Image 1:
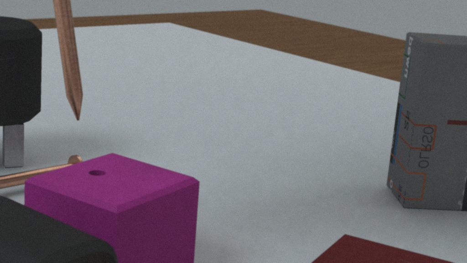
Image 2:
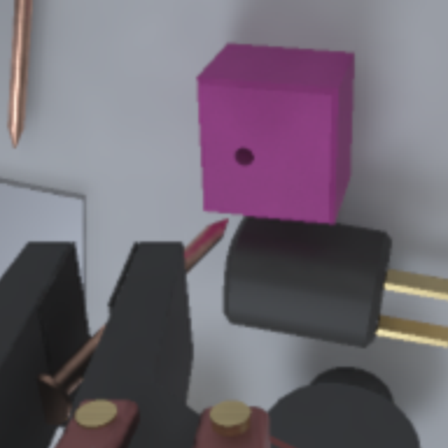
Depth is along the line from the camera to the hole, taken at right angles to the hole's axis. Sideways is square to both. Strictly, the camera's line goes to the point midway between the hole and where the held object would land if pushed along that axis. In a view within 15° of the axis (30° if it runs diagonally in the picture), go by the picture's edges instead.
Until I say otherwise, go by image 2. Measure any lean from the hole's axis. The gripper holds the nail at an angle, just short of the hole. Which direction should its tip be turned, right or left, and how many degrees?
Left, 10 degrees
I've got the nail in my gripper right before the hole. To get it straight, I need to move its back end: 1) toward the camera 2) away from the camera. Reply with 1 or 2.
1
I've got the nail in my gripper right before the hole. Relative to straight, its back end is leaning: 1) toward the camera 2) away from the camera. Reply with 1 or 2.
2
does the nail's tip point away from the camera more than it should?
no
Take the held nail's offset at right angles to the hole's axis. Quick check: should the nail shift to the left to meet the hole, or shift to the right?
It should shift to the left.
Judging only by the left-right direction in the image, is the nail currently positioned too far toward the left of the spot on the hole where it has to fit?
No
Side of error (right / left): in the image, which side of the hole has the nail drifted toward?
Right
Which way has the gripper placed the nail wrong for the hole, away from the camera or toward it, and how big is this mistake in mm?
Away from the camera, 6.3 mm.
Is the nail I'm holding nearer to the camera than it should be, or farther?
It's farther than it should be.
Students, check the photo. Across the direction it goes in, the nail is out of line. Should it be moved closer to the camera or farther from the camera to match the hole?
Closer
